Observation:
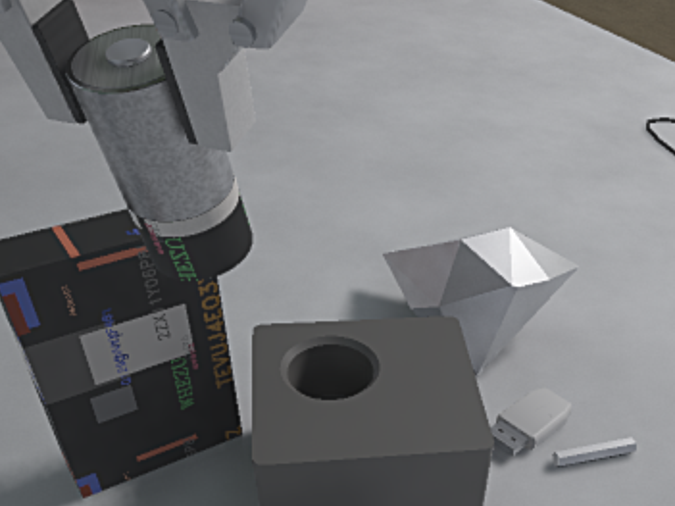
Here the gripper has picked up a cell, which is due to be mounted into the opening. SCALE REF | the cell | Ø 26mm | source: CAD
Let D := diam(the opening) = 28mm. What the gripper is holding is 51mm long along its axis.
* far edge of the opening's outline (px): (325, 339)
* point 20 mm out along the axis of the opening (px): (328, 316)
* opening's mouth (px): (330, 366)

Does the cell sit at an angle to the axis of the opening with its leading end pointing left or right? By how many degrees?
8 degrees right

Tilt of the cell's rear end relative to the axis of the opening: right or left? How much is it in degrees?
8 degrees left
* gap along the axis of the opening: 54 mm
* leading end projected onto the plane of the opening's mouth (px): (229, 400)

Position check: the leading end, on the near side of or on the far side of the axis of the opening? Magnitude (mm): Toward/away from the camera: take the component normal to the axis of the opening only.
12 mm to the near side

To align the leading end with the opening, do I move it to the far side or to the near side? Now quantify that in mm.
12 mm to the far side
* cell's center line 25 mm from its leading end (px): (170, 162)
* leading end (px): (202, 246)

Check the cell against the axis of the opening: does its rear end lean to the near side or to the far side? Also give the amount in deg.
8 degrees to the near side
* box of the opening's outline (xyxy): [286, 339, 373, 395]
